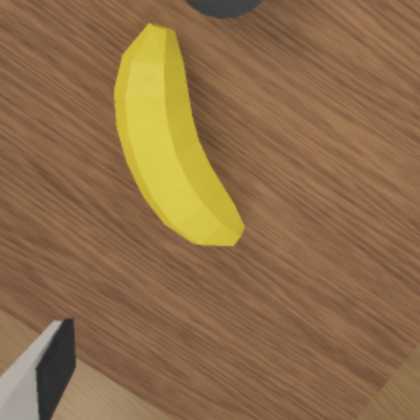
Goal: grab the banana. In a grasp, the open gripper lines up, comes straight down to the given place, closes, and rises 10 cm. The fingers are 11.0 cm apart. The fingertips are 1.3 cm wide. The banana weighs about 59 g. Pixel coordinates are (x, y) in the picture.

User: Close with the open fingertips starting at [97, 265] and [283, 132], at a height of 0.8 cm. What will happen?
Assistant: It's held firmly, and lifts cleanly.
